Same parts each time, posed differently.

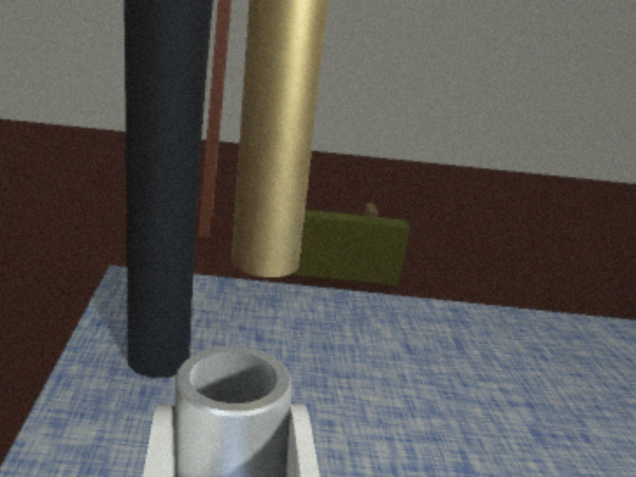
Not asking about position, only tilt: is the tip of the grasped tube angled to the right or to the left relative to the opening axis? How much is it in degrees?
2.3 degrees left
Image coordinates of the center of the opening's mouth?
[233, 376]
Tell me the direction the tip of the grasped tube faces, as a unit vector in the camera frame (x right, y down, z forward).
[-0.06, 0.94, 0.34]

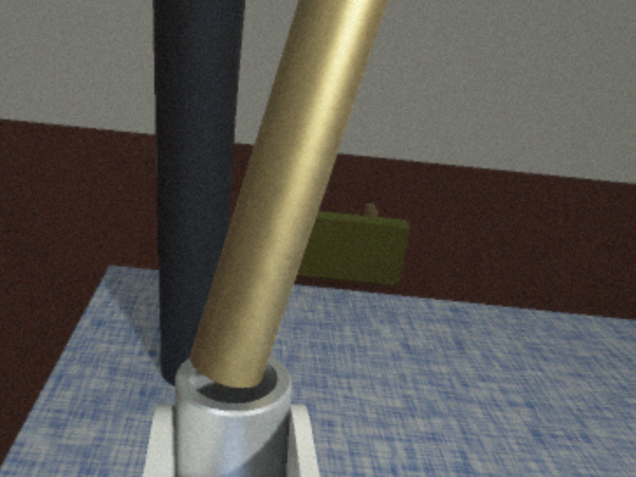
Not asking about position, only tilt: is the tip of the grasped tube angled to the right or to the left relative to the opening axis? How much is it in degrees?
15.0 degrees left
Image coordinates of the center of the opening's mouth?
[233, 376]
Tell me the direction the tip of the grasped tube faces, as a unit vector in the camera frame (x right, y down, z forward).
[-0.28, 0.94, 0.20]

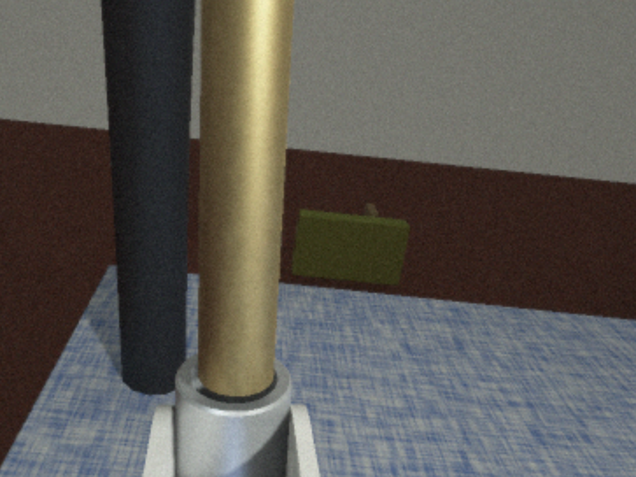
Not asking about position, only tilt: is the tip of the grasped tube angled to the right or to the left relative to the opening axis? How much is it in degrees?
0.0 degrees
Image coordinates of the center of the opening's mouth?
[233, 376]
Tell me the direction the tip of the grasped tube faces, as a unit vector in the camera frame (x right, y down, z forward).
[-0.02, 0.95, 0.31]

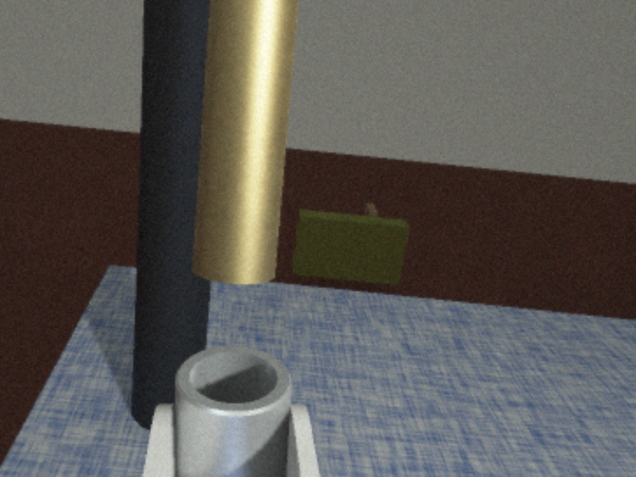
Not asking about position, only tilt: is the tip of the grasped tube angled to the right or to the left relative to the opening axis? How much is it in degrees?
2.6 degrees left
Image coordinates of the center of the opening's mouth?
[233, 376]
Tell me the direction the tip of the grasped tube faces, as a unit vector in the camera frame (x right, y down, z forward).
[-0.07, 0.99, 0.14]
